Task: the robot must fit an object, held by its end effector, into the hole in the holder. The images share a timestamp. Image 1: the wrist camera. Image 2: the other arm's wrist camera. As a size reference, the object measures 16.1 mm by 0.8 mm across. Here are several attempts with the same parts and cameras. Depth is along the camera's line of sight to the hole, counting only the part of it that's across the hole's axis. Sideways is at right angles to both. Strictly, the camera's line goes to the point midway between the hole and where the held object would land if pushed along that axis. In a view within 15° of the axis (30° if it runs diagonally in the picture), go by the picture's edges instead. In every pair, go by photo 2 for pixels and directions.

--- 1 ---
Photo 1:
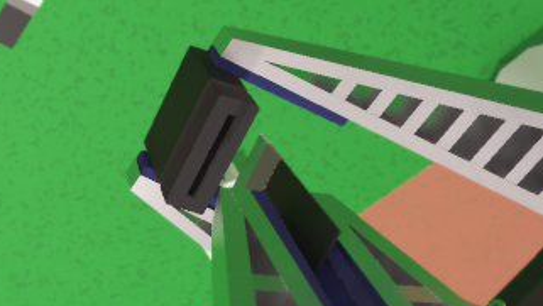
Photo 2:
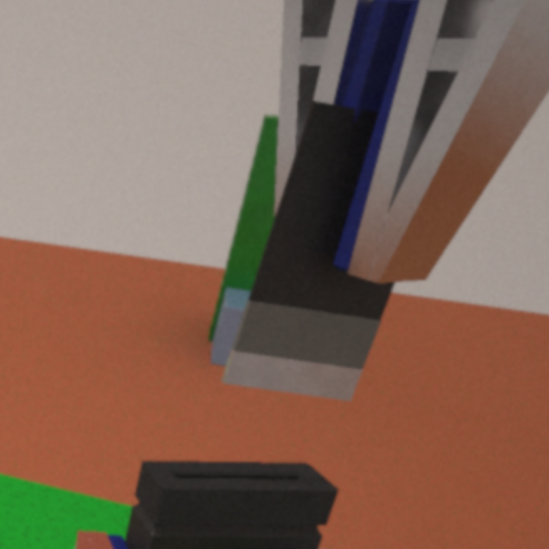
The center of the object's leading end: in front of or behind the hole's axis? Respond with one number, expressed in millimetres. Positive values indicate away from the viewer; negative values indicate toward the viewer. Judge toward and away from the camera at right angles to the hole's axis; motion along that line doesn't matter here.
1.5

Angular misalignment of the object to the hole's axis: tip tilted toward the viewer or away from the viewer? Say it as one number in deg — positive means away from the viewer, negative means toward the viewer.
-7

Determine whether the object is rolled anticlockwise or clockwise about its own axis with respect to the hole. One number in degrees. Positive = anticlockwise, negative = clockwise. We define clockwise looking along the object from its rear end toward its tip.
-2

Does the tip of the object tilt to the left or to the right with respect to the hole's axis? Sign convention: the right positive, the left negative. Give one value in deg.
-3

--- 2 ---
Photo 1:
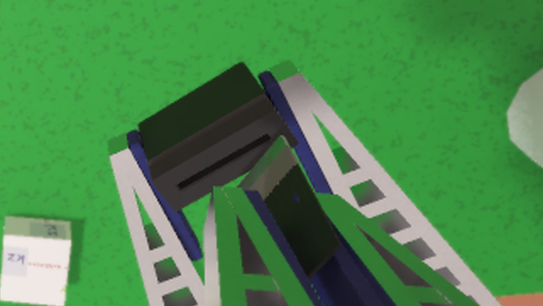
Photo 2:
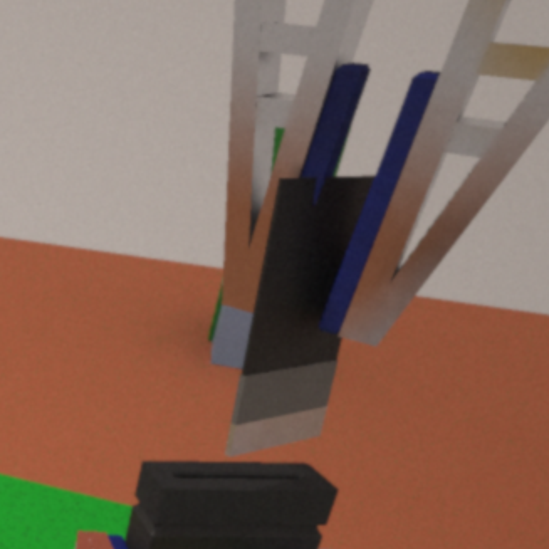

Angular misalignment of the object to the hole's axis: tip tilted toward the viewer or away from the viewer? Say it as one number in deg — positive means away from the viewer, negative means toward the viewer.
-3

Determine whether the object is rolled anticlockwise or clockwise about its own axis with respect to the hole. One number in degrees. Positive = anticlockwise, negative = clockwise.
23

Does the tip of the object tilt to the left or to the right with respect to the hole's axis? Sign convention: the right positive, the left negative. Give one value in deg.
4

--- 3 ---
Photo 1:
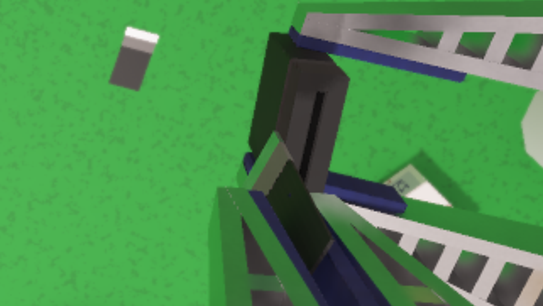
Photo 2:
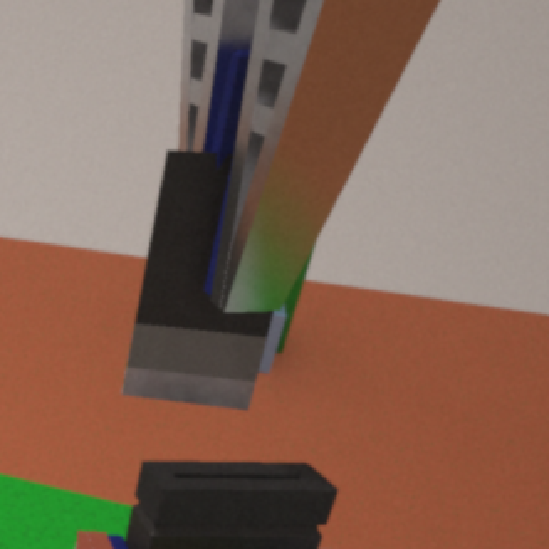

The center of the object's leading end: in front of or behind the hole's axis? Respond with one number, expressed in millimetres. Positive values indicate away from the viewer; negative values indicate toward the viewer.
6.0

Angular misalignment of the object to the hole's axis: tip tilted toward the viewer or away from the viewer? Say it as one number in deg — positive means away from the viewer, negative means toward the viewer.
-1

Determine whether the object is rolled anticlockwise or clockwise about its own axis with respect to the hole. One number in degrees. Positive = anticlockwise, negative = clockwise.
-17

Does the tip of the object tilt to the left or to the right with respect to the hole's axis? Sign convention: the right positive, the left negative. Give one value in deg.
1
